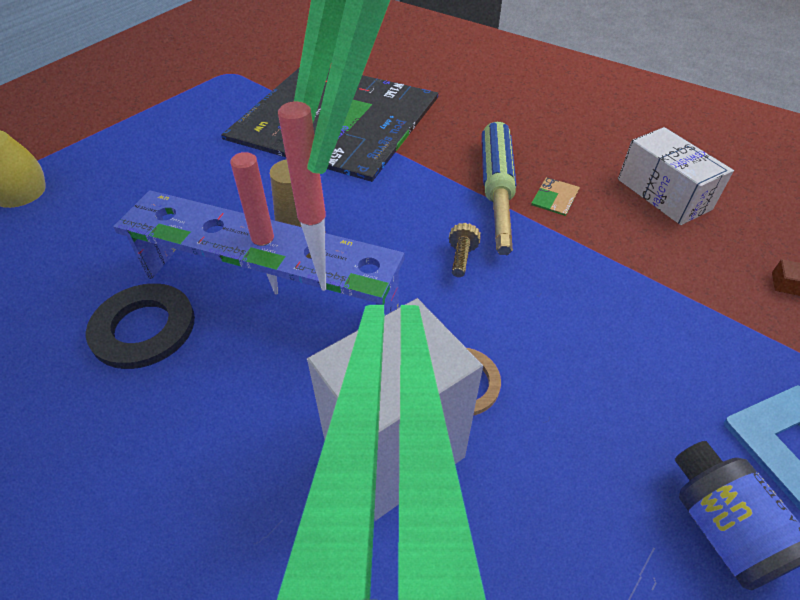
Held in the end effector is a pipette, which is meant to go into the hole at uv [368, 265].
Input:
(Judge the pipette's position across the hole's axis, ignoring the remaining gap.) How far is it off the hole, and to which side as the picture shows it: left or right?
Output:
23.1 mm to the left
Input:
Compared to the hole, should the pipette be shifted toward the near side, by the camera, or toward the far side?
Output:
Toward the far side, 14.1 mm.
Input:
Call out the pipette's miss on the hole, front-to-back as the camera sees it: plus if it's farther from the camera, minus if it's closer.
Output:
-14.1 mm
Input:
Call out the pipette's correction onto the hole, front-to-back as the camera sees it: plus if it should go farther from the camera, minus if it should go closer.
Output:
+14.1 mm
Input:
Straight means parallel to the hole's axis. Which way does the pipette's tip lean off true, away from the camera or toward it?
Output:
Toward
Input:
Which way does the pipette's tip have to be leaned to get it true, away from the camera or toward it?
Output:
Away
